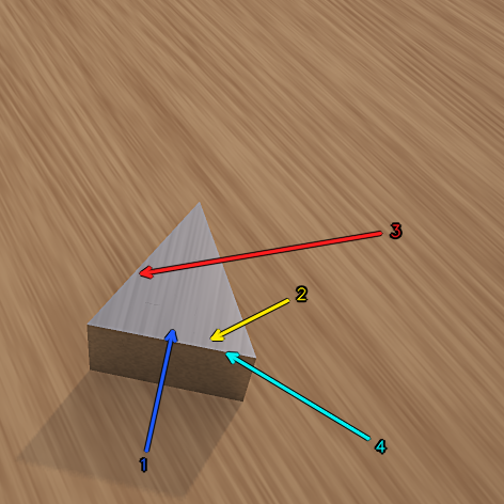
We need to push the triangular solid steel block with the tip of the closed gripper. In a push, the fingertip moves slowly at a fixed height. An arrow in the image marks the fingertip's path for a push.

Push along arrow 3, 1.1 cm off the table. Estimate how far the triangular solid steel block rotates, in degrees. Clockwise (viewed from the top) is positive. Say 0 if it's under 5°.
-63
